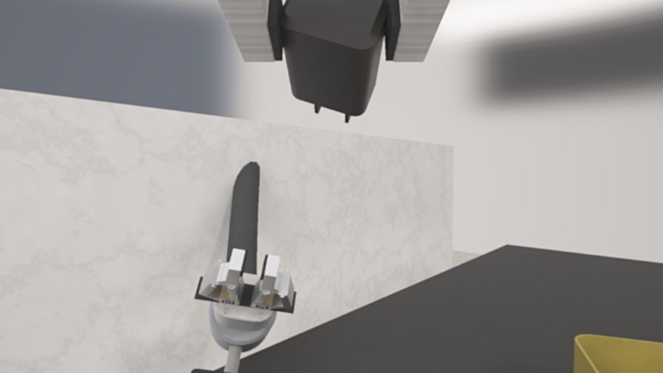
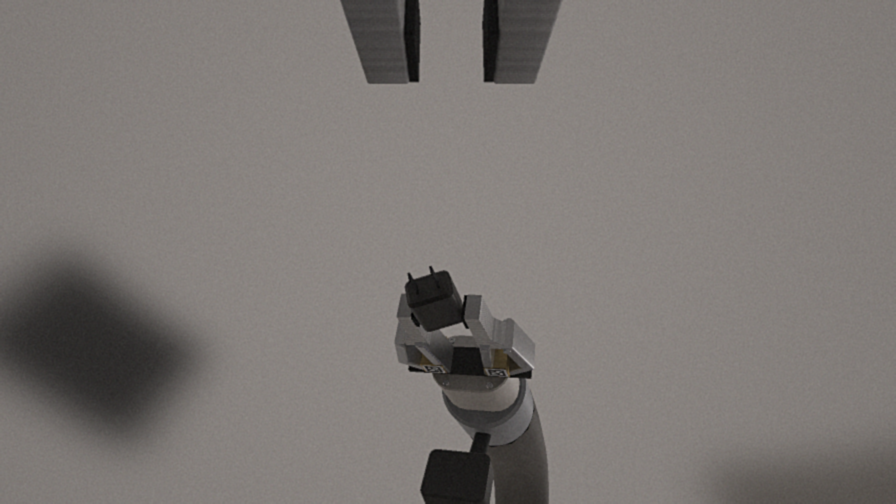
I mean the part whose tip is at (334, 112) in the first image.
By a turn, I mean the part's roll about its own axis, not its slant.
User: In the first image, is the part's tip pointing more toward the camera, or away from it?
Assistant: away
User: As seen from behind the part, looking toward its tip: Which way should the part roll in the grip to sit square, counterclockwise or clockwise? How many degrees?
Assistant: 20° counterclockwise
